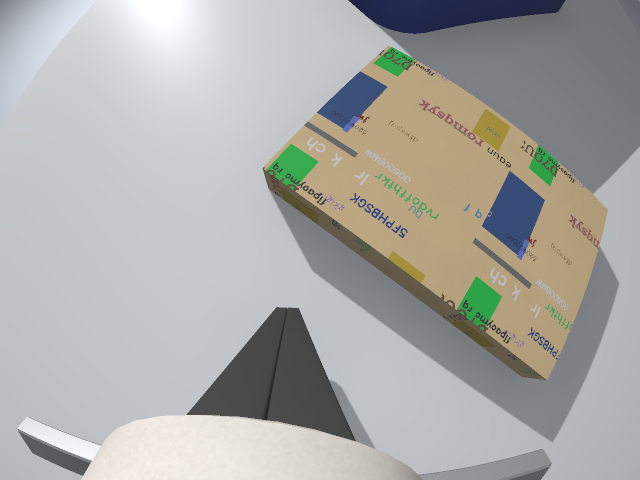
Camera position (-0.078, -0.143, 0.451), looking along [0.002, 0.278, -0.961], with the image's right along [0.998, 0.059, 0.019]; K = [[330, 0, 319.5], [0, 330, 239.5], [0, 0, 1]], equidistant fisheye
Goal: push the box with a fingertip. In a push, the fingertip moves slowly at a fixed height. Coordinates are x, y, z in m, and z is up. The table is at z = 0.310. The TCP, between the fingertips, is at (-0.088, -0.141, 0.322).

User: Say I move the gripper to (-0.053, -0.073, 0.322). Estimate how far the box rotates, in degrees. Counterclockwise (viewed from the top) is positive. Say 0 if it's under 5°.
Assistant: -19
